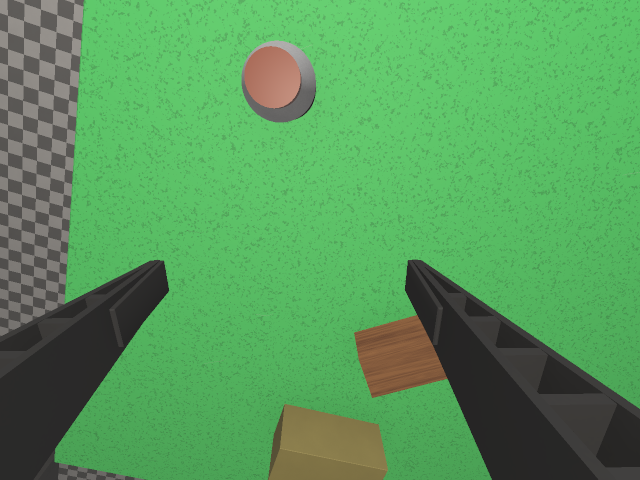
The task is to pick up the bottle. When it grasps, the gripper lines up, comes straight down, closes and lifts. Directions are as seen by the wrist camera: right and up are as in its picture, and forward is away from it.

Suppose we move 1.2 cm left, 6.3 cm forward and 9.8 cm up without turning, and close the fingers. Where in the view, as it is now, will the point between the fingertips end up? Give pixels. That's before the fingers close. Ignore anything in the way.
[275, 83]

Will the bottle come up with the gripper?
Yes

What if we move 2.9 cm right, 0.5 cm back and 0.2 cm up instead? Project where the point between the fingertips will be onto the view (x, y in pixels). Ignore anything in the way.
[369, 272]

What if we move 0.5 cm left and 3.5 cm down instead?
[273, 372]

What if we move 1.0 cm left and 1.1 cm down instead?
[259, 307]

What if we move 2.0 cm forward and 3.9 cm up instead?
[291, 177]

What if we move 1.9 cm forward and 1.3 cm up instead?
[291, 238]

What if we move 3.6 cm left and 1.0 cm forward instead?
[197, 272]

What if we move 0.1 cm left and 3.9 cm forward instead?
[292, 266]

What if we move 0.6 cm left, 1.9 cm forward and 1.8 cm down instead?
[277, 313]
